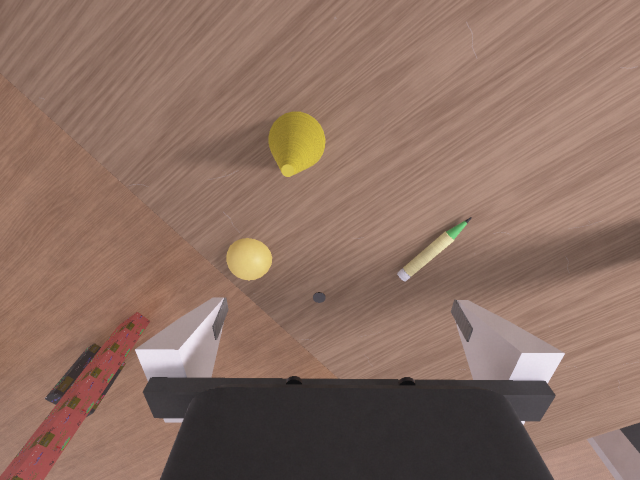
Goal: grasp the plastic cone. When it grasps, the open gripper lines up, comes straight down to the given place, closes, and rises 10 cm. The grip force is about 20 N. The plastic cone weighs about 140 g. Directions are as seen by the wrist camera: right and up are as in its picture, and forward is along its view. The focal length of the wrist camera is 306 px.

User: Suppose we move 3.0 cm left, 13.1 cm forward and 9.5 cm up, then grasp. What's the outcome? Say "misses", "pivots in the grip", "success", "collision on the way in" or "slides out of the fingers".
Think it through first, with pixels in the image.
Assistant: Open fingertips: (238, 165) and (354, 167)
Their height above the table: 10.2 cm
Way in: clear.
The fingers overlap it by 1.4 cm from their tips.
Width at the pads: 1.7 cm
Once gripped, the pads press on it about 15° from head-on.
Weight: about 140 g
Center of mass: (294, 148), 0.1 cm horizontally from the middle of where it's gripped
The pads can hold that.
Answer: success

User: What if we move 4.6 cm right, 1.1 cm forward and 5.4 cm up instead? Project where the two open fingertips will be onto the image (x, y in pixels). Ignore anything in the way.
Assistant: (327, 188) and (535, 190)

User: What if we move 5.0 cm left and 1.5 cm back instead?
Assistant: (92, 311) and (345, 313)
